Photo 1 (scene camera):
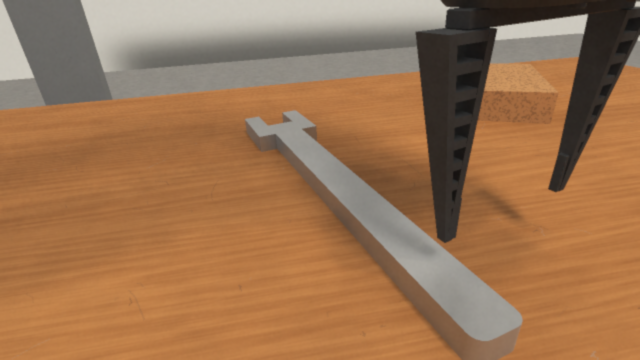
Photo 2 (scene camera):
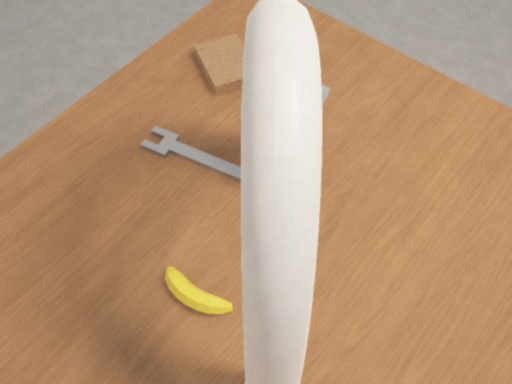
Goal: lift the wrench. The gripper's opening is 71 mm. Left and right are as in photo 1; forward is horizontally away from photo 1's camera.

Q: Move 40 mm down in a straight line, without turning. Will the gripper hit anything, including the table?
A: Yes.
